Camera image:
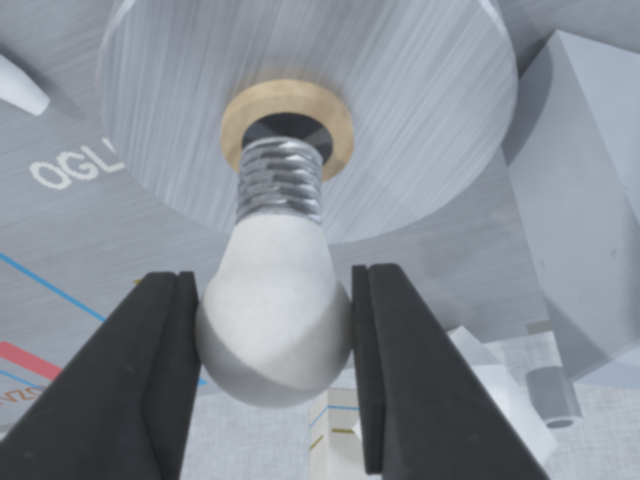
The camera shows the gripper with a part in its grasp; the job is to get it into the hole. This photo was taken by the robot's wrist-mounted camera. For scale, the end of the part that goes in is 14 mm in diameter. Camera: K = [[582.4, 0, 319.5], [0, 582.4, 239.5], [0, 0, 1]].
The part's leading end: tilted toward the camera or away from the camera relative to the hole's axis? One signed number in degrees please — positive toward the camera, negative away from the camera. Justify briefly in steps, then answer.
If it were straight, the part would be seen about 47° from end-on
It's seen about 58° from end-on
Its tail end leans 58 - 47 = 11° away from the camera, so its leading end points toward the camera
Answer: +11
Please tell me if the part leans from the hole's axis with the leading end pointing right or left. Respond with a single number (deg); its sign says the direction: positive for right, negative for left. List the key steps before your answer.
Leading end at x=281, y=158
30 mm back along its center line: x=275, y=334
If it were straight, that would be at x=277, y=319
The difference has a component of 2.6 px left
At about 7.09 px/mm, that's 2.6 / 7.09 = 0.4 mm
Its tail end leans asin(0.4 / 30) = 1° that way, so its leading end points right
Answer: +1
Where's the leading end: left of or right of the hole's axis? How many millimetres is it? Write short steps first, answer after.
Leading end at x=281, y=158, hole at x=287, y=146
Gap along the axis ≈ 1.3 mm
Pushed straight in, it lands at x=281, y=152
Its miss has a component of 6.3 px left
Scale that way ≈ 5.99 px/mm
Offset = 6.3 / 5.99 = 1.1 mm
Answer: left, 1.1 mm
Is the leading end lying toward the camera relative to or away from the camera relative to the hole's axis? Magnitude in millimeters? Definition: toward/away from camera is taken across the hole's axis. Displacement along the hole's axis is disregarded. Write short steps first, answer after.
Leading end at x=281, y=158, hole at x=287, y=146
Gap along the axis ≈ 1.3 mm
Pushed straight in, it lands at x=281, y=152
Its miss has a component of 6.0 px away from the camera
Scale that way ≈ 4.2 px/mm
Offset = 6.0 / 4.2 = 1.4 mm
Answer: away, 1.4 mm
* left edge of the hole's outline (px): x=241, y=145
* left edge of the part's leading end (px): x=240, y=157
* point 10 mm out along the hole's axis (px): x=287, y=193
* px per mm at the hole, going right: 6.0
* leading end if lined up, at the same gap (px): x=287, y=152
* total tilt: 11 deg
